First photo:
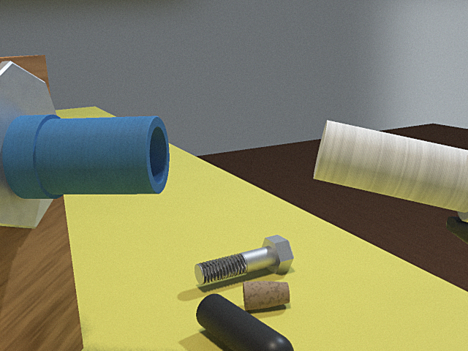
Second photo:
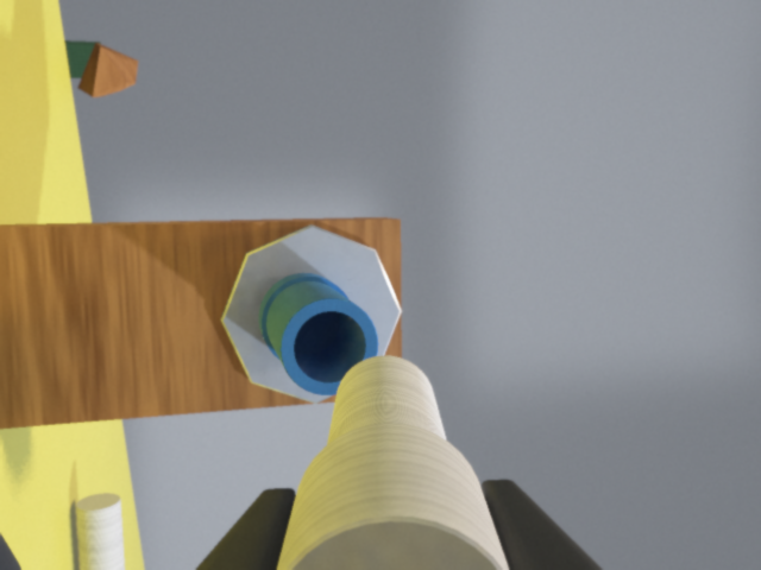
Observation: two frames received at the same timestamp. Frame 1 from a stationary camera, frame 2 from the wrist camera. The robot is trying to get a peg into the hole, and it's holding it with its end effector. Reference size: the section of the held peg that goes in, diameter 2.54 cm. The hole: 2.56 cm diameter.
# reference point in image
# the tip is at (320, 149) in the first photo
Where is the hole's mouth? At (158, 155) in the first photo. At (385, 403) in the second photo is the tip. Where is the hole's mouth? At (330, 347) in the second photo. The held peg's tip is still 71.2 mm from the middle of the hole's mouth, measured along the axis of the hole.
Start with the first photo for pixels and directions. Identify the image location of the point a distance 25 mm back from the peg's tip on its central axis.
(378, 162)

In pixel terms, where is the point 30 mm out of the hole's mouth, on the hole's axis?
(224, 154)

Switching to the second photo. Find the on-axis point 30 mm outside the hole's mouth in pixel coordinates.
(347, 366)

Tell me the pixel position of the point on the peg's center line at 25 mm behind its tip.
(386, 436)

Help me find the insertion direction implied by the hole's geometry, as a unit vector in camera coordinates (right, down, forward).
[-0.24, -0.12, 0.96]

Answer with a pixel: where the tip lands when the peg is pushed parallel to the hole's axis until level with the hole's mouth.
(334, 347)

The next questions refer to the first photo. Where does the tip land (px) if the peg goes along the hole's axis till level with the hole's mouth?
(158, 152)

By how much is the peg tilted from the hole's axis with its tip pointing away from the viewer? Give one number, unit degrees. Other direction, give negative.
-3

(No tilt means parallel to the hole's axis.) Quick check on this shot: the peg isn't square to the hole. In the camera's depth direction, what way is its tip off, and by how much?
Toward the camera, 3°

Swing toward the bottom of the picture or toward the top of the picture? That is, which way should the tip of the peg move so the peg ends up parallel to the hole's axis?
Down

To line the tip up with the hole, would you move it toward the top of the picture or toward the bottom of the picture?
Down

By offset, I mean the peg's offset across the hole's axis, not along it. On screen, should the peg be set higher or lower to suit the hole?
lower

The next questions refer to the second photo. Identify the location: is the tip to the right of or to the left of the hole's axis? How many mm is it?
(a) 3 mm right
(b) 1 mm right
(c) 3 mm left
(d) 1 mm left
b
